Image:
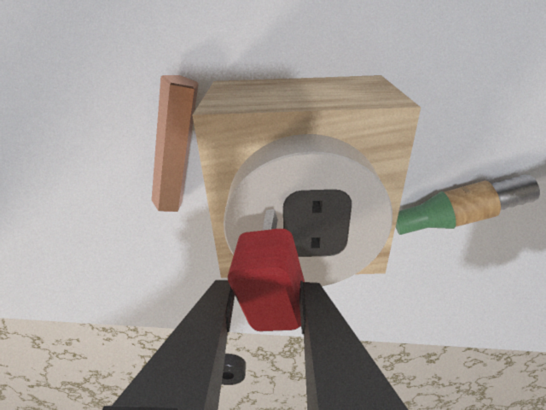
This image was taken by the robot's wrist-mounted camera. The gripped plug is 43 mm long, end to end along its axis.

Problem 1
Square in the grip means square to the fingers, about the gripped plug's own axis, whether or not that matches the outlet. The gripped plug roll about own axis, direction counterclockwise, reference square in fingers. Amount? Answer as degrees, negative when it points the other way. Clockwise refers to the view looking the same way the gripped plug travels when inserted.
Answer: 15
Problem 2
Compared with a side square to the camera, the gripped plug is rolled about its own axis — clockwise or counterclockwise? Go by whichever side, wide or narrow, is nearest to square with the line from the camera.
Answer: counterclockwise
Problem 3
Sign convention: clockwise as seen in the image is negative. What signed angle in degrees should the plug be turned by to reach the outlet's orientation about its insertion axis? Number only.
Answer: -12
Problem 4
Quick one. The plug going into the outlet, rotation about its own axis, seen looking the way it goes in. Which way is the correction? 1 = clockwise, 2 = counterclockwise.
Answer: 1
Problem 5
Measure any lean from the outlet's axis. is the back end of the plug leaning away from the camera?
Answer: yes
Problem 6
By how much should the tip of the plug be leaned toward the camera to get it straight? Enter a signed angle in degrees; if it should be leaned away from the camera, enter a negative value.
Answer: -3°
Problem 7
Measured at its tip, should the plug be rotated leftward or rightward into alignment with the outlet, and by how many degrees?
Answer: Leftward, 7°
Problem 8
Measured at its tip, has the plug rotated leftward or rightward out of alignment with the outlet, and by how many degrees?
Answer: Rightward, 7°
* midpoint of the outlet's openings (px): (316, 225)
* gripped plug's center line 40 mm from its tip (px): (267, 299)
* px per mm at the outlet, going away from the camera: 1.6
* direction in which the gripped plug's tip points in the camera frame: [0.11, -0.61, 0.78]
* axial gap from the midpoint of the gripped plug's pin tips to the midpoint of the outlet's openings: 4.2 mm
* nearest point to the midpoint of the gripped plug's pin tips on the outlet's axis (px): (317, 230)
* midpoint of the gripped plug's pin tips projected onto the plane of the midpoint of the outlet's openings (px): (277, 226)
